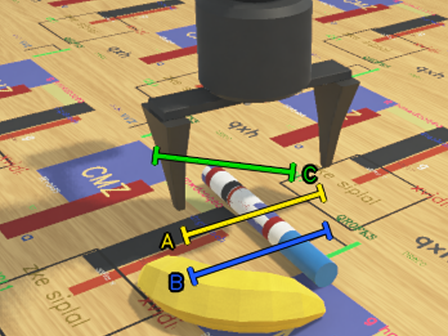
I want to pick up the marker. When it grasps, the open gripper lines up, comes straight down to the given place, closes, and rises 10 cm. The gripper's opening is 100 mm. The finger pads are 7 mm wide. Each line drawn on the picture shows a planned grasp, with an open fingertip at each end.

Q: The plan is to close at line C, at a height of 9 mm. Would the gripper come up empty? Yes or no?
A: Yes
